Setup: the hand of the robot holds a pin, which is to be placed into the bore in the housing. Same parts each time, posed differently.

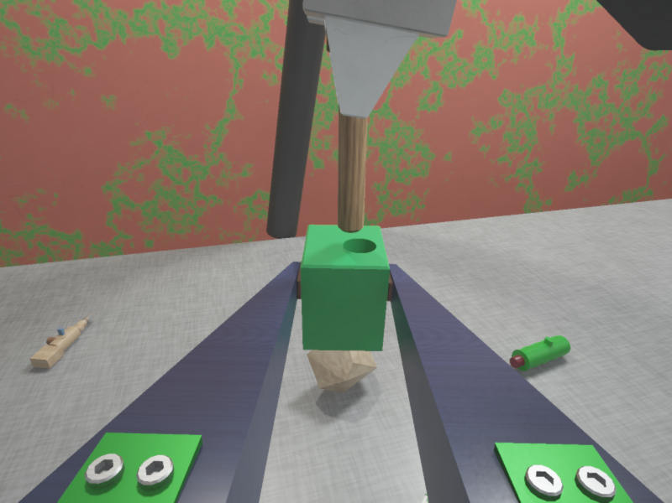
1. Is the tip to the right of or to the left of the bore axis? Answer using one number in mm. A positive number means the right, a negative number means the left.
-4.0
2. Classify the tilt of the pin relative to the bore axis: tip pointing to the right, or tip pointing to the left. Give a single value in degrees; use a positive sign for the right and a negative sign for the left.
1
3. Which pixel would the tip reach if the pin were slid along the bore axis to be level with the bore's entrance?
[350, 242]

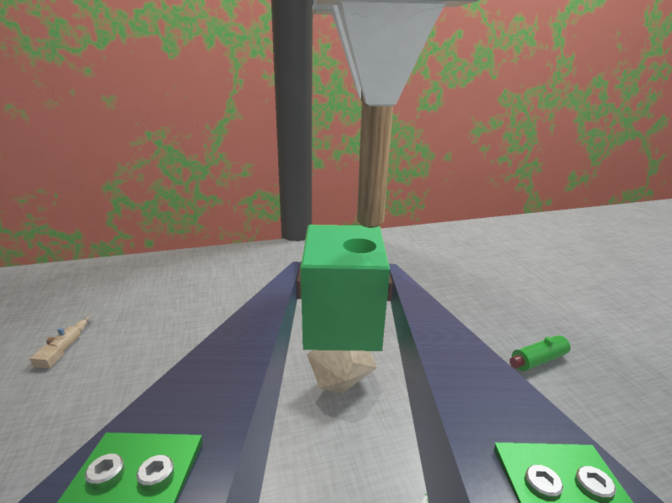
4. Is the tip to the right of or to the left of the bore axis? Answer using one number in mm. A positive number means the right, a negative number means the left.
3.7
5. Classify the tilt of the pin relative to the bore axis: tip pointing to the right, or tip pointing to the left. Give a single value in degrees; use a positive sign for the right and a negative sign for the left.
0
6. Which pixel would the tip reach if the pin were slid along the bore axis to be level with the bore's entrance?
[368, 247]

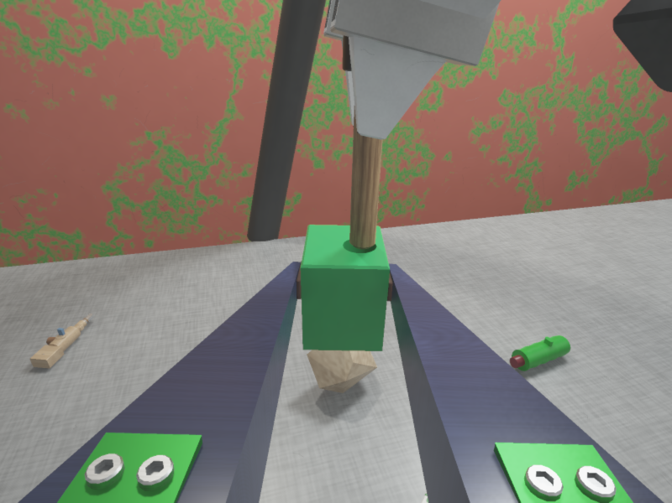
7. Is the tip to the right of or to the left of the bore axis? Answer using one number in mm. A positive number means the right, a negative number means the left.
1.0
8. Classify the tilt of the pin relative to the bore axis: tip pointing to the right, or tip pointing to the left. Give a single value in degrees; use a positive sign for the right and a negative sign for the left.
0
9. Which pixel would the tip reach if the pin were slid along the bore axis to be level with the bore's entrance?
[362, 245]
